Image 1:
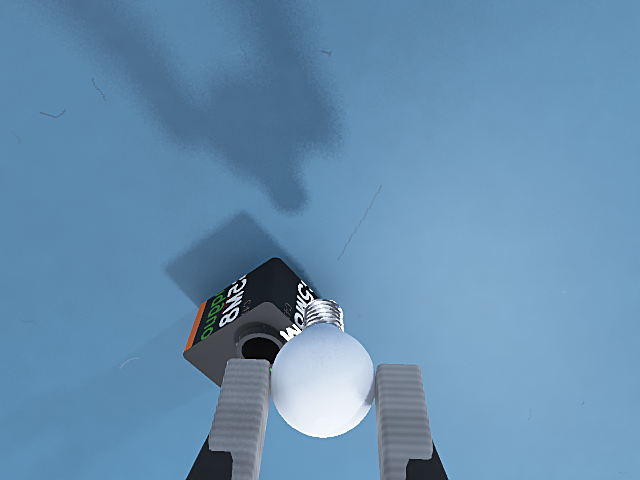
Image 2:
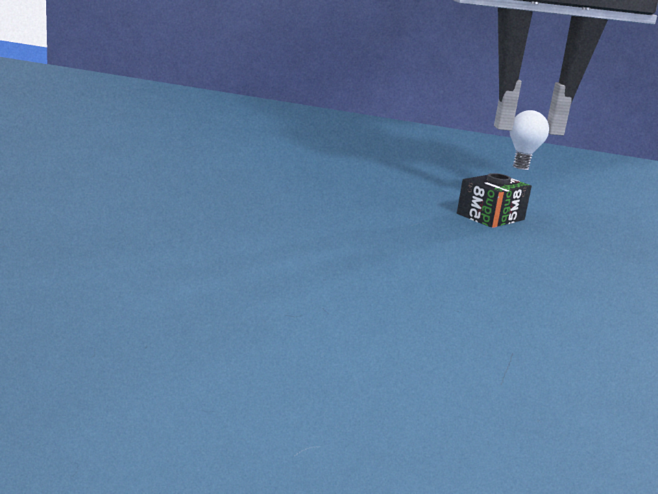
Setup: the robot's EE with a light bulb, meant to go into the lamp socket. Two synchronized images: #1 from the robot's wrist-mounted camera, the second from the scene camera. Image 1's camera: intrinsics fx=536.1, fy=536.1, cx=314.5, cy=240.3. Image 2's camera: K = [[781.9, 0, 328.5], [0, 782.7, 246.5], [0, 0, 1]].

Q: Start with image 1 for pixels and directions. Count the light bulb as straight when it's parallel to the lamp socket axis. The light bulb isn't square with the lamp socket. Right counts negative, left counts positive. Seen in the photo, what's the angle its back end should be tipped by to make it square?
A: 1.7°

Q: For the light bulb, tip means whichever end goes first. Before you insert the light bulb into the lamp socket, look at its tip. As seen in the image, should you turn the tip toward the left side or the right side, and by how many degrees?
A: The right side, 1.7 degrees

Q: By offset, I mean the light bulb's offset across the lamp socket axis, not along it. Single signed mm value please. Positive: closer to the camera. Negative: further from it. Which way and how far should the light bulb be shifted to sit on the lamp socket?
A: -21.1

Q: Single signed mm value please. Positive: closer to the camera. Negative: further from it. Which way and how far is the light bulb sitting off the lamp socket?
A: 21.1

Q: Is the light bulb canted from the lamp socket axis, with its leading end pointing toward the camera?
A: No

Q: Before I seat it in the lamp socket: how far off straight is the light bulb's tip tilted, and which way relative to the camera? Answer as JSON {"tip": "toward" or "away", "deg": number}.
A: {"tip": "away", "deg": 2.2}
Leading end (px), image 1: [322, 313]
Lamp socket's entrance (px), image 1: [260, 351]
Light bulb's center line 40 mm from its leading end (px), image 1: [323, 420]
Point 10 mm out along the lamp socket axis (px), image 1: [256, 375]
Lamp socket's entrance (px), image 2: [499, 176]
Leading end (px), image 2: [520, 168]
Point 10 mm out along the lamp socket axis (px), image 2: [502, 162]
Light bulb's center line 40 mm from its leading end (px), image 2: [533, 112]
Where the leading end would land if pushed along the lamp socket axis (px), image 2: [519, 171]
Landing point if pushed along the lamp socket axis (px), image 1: [323, 307]
